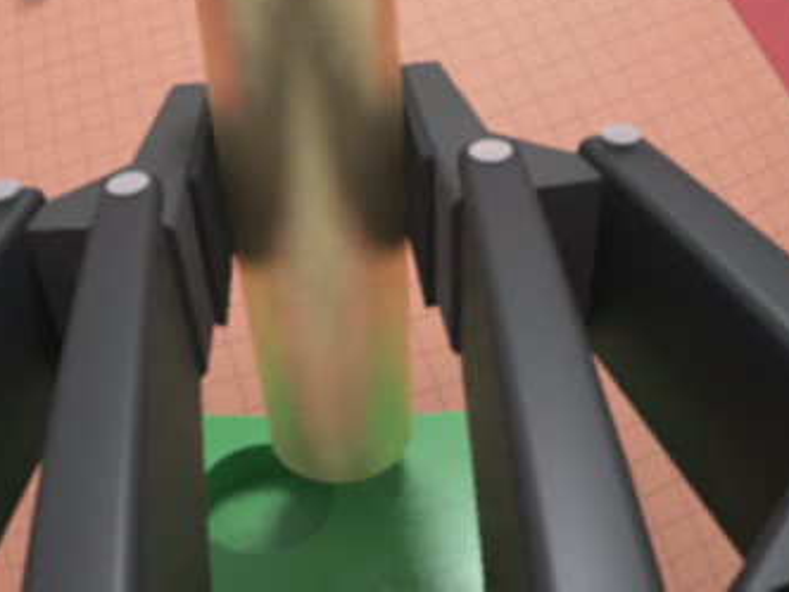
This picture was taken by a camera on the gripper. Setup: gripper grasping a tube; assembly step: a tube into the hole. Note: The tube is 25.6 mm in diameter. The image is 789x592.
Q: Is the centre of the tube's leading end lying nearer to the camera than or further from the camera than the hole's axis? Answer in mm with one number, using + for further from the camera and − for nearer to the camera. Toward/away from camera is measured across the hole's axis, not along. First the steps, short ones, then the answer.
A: Tip at (341, 427), hole at (264, 496)
Gap along the axis ≈ 11.2 mm
Pushed straight in, it lands at (345, 462)
Its miss has a component of 19.0 px further from the camera
Scale that way ≈ 4.17 px/mm
Offset = 19.0 / 4.17 = 4.6 mm
=> 4.6
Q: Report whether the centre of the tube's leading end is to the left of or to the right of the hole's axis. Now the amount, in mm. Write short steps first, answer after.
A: Tip at (341, 427), hole at (264, 496)
Gap along the axis ≈ 11.2 mm
Pushed straight in, it lands at (345, 462)
Its miss has a component of 86.6 px to the right
Scale that way ≈ 5.41 px/mm
Offset = 86.6 / 5.41 = 16.0 mm
=> 16.0 mm right
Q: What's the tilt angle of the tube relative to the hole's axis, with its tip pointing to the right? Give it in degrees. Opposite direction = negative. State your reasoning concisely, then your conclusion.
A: Tip at (341, 427)
50 mm back along its center line: (316, 197)
If it were straight, that would be at (312, 203)
The difference has a component of 5.0 px to the right
At about 7.05 px/mm, that's 5.0 / 7.05 = 0.7 mm
Its back end leans asin(0.7 / 50) = 1° that way, so its tip points to the left
=> -1
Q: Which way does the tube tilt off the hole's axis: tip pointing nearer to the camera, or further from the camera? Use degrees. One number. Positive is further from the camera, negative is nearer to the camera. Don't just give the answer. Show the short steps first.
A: If it were straight, the tube would be seen about 39° from end-on
It's seen about 41° from end-on
Its back end leans 41 - 39 = 2° further from the camera, so its tip points nearer to the camera
=> -2
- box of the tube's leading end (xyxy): [269, 378, 412, 482]
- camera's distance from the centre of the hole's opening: 14.9 cm
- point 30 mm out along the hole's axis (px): (237, 392)
